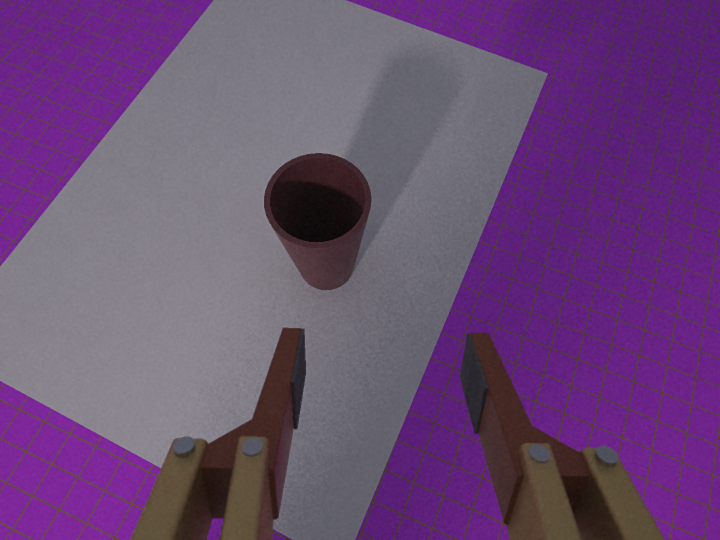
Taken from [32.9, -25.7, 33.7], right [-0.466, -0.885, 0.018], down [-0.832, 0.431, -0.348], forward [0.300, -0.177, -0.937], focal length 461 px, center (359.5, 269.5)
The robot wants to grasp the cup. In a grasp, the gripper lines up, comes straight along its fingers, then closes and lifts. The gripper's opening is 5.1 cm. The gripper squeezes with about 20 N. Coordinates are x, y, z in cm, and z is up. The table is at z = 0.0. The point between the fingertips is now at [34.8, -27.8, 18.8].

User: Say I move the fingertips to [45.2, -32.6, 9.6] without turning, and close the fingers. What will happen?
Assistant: It's held firmly, and lifts cleanly.

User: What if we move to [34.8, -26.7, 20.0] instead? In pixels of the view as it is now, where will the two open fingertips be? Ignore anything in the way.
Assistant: [266, 361] and [439, 365]

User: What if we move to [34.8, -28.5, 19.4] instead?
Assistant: [323, 338] and [486, 342]

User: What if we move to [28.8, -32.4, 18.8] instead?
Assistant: [528, 456] and [696, 459]

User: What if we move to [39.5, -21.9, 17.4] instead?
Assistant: [102, 319] and [245, 323]

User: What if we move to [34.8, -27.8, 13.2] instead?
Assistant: [317, 374] and [434, 377]

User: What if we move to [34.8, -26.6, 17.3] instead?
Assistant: [277, 375] and [423, 378]

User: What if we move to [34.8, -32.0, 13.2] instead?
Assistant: [400, 330] and [513, 333]

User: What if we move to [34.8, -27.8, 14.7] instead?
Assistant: [314, 369] and [440, 372]
